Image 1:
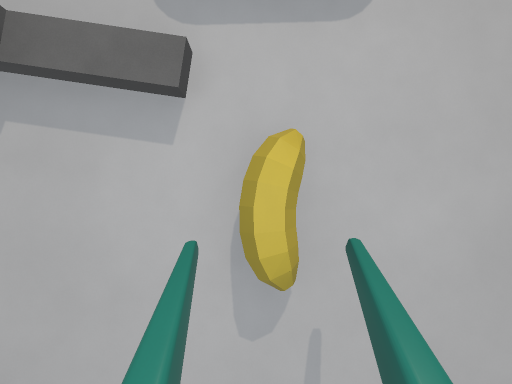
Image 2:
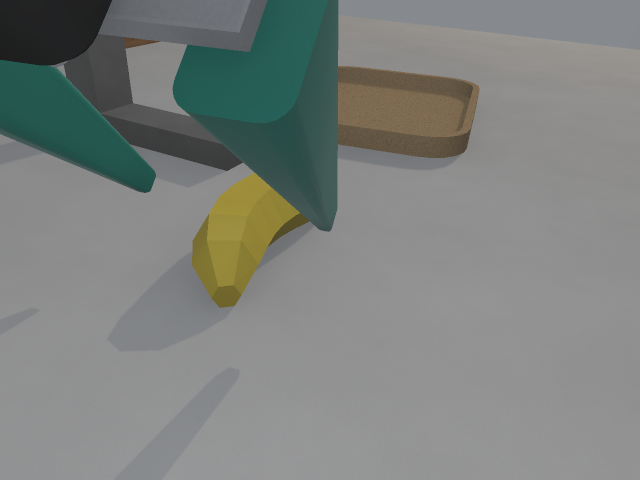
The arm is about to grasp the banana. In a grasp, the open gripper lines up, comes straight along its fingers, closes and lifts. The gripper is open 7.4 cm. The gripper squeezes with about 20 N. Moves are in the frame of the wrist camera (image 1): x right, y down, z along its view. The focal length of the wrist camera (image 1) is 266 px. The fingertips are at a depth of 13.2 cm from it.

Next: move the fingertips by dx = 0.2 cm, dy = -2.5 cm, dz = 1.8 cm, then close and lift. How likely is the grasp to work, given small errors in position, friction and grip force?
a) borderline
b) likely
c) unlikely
b

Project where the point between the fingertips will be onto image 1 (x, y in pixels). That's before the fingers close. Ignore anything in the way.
(274, 193)

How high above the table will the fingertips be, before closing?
1.3 cm

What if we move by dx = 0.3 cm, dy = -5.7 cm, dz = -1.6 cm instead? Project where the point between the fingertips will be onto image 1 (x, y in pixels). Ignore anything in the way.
(281, 121)

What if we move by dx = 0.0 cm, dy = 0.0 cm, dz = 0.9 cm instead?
(271, 241)

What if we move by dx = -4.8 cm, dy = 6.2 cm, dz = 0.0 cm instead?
(175, 370)
